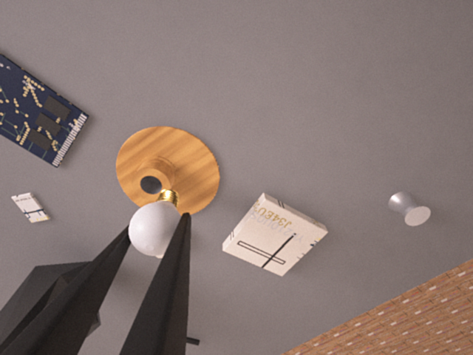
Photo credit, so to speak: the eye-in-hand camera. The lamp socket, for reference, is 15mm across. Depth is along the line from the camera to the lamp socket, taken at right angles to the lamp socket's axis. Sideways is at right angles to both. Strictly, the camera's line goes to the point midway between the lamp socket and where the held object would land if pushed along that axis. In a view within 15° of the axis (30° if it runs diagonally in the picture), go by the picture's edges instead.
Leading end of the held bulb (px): (169, 197)
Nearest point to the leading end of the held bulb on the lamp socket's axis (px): (147, 190)
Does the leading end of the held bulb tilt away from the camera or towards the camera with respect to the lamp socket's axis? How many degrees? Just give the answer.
0°
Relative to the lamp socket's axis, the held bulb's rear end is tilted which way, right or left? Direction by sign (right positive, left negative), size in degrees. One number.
0
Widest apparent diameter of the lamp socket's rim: 23 px
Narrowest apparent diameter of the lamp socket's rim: 18 px
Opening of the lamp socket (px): (151, 185)
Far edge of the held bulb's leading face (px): (166, 204)
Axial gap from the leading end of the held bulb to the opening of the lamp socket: 7.3 mm
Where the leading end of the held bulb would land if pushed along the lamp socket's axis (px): (172, 191)
